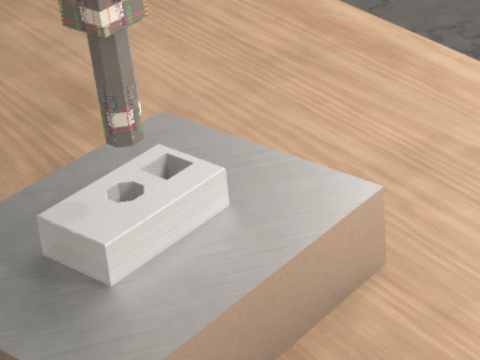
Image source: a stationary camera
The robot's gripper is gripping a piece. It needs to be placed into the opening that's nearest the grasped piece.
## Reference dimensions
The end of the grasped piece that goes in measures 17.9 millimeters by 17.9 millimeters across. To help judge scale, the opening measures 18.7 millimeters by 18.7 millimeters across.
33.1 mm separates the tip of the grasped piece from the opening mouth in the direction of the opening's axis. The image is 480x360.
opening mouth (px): (125, 191)
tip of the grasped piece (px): (125, 137)
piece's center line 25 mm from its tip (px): (117, 92)
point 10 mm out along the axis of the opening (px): (122, 174)
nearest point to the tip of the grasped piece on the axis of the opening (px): (116, 133)
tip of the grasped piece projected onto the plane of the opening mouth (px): (133, 195)
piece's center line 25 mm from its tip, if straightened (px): (119, 91)
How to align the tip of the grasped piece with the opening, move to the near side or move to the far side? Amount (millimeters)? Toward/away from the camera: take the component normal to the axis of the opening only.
5 mm to the far side
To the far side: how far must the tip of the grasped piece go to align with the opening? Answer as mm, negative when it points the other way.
+5
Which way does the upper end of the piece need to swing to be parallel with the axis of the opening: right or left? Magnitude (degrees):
1 deg right
